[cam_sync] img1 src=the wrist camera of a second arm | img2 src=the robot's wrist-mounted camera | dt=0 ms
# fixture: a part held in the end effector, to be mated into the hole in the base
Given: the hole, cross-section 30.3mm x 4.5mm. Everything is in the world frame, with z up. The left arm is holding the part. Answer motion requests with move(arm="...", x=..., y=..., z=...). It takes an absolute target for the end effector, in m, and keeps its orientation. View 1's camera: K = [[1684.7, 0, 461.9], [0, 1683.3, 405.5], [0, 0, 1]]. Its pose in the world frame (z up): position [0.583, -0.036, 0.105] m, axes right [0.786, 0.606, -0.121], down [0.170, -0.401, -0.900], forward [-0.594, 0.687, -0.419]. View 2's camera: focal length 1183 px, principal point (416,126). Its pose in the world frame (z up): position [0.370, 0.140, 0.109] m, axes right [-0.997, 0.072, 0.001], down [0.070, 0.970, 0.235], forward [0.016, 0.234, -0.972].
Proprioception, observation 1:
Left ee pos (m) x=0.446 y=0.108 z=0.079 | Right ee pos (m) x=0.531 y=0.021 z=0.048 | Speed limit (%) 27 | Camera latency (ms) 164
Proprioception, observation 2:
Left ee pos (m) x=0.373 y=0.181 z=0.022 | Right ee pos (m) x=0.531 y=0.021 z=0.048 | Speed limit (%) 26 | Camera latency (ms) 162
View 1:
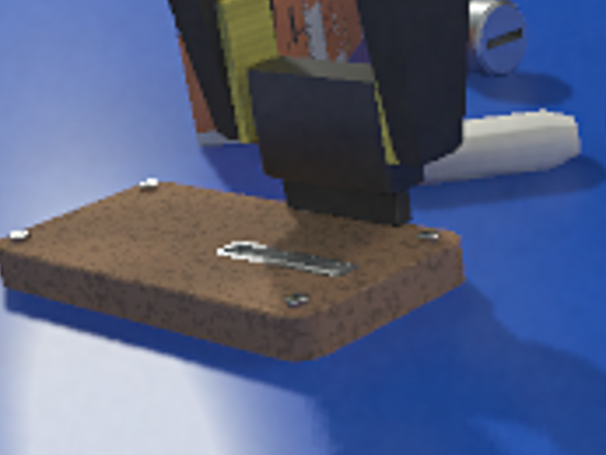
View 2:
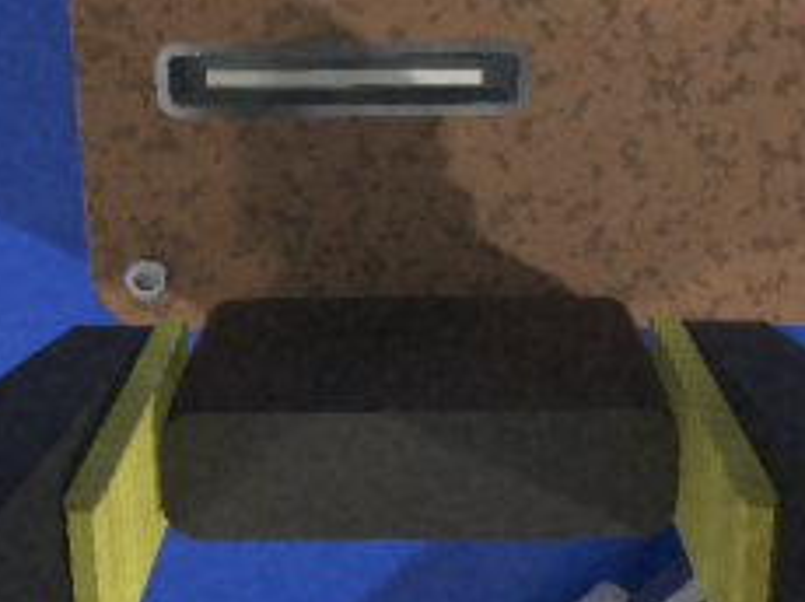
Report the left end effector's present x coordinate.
0.373 m
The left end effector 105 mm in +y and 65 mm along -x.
move(arm="left", x=0.308, y=0.286, z=0.022)
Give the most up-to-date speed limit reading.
26%
